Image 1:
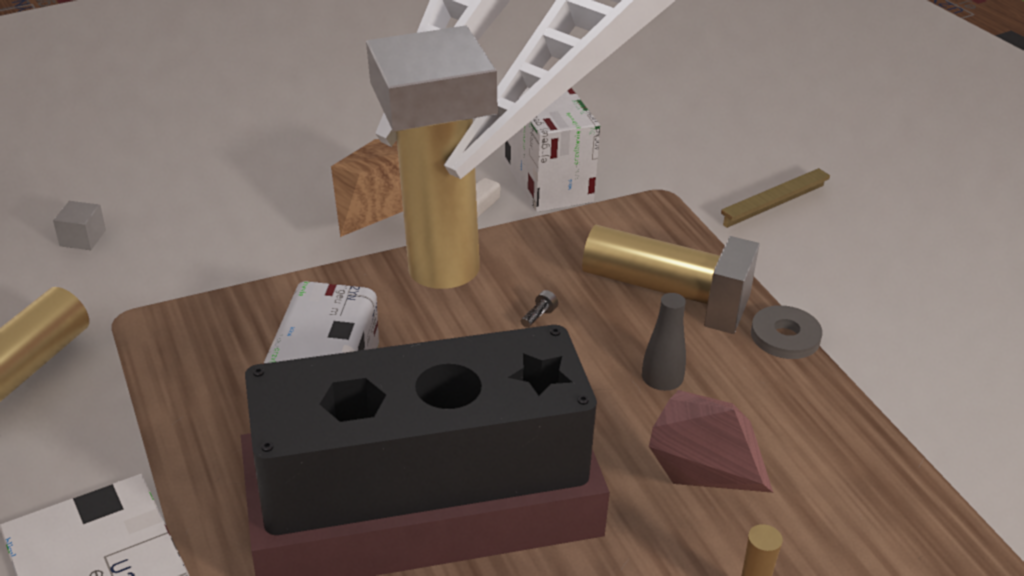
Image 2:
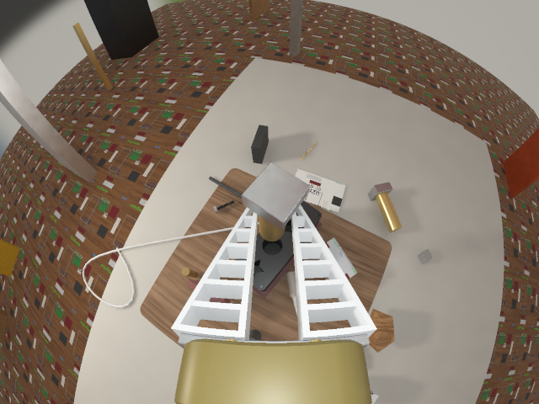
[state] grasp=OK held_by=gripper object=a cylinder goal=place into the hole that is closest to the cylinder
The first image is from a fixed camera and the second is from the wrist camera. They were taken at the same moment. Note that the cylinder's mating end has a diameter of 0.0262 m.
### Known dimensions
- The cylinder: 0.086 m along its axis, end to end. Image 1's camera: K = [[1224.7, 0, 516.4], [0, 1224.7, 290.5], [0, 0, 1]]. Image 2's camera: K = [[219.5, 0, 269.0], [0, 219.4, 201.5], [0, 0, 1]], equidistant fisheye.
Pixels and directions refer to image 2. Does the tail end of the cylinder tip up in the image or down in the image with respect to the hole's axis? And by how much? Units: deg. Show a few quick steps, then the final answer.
Tip at (271, 229)
50 mm back along its center line: (274, 210)
If it were straight, that would be at (271, 211)
The difference has a component of 0.8 px up in the image
At about 1.1 px/mm, that's 0.8 / 1.1 = 0.7 mm
Its tail end leans asin(0.7 / 50) = 1° that way, so its tip points down in the image
Final answer: 1 degree up
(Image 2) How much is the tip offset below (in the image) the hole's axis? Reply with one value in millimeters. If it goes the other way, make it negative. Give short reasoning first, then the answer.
Tip at (271, 229), hole at (272, 245)
Gap along the axis ≈ 61.2 mm
Pushed straight in, it lands at (272, 243)
Its miss has a component of 1.7 px up in the image
Scale that way ≈ 0.74 px/mm
Offset = 1.7 / 0.74 = 2.3 mm
Final answer: -2.3
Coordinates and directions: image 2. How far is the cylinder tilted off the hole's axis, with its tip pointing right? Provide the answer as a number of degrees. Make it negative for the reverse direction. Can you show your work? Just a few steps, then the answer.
Tip at (271, 229)
50 mm back along its center line: (274, 210)
If it were straight, that would be at (271, 211)
The difference has a component of 3.1 px right
At about 1.19 px/mm, that's 3.1 / 1.19 = 2.6 mm
Its tail end leans asin(2.6 / 50) = 3° that way, so its tip points left
Final answer: -3
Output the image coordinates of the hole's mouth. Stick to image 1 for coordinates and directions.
(448, 385)
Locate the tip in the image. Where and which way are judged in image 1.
(444, 267)
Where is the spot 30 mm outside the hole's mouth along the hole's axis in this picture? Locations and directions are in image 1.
(448, 328)
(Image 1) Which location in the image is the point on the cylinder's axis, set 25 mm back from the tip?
(440, 210)
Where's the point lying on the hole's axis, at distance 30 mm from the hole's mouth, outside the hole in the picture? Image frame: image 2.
(272, 239)
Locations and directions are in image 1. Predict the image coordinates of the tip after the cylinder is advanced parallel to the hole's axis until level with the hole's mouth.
(445, 389)
